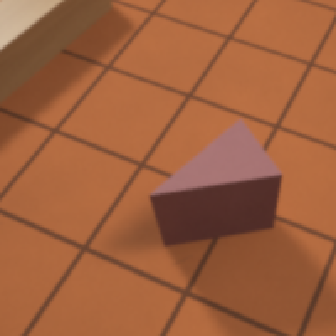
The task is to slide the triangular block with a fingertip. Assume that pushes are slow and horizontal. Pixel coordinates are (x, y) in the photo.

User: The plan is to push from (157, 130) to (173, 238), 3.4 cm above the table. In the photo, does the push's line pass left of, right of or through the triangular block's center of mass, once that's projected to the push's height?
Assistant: Left of it

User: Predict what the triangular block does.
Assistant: It slides, and turns counterclockwise by about 35° (seen from above).
